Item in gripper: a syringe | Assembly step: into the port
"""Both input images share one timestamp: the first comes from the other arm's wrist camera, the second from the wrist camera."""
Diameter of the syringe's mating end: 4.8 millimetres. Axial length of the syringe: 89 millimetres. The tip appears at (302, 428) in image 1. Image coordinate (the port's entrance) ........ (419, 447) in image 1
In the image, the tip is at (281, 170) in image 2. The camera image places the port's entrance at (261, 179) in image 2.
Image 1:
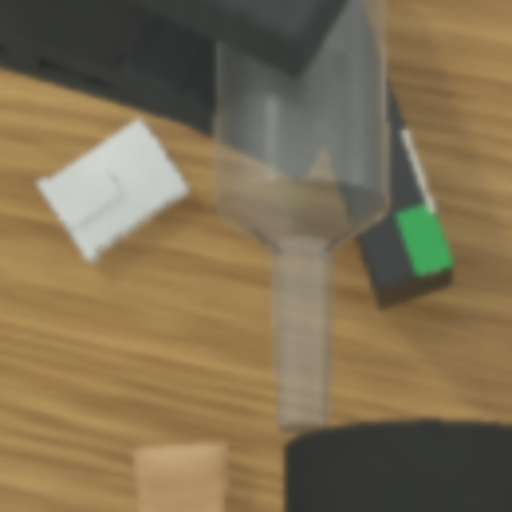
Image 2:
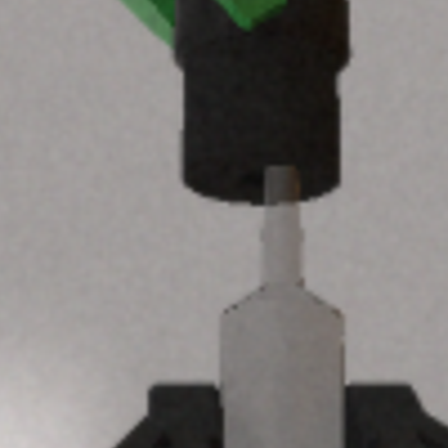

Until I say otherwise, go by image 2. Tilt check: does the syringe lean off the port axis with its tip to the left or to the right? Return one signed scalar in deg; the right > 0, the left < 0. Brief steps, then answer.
Tip at (281, 170)
20 mm back along its center line: (282, 348)
If it were straight, that would be at (282, 348)
The difference has a component of 0.0 px to the left
At about 9.36 px/mm, that's 0.0 / 9.36 = 0.0 mm
Its tail end leans asin(0.0 / 20) = 0° that way
Answer: 0

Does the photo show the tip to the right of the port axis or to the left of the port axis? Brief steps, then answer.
Tip at (281, 170), port at (261, 179)
Gap along the axis ≈ 1.8 mm
Pushed straight in, it lands at (281, 155)
Its miss has a component of 20.7 px to the right
Scale that way ≈ 8.61 px/mm
Offset = 20.7 / 8.61 = 2.4 mm
Answer: Right

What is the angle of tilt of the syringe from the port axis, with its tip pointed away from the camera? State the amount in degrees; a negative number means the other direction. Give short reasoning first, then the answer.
If it were straight, the syringe would be seen about 70° from end-on
It's seen about 70° from end-on
Its tail end leans 70 - 70 = 0°
Answer: 0

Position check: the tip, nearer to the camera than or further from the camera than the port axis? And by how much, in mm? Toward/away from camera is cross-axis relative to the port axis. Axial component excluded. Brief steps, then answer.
Image 2: tip at (281, 170), port at (261, 179)
Image 1: tip at (302, 428), port at (419, 447)
Let g be the gap along the axis, d the offset away from image 2's camera, and s the offset to the right in image 2
s ≈ 2.4 mm
In image 2 it looks -1.0 mm out along the axis: 0.94 g + 0.33 d = -1.0
In image 1 it looks -8.2 mm across the axis (right is positive): 0.99 d - 0.11 s = -8.2
Solving: g = 1.8 mm, d = -8.0 mm
Answer: Nearer, 8.0 mm
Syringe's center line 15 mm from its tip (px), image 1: (301, 228)
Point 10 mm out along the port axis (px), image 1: (414, 308)
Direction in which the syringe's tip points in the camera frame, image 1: [0.01, 0.91, -0.41]
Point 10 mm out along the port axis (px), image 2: (260, 261)
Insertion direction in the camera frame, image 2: [0.03, -0.88, 0.47]
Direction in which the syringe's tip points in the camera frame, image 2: [0.03, -0.88, 0.47]
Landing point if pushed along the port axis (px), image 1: (303, 454)
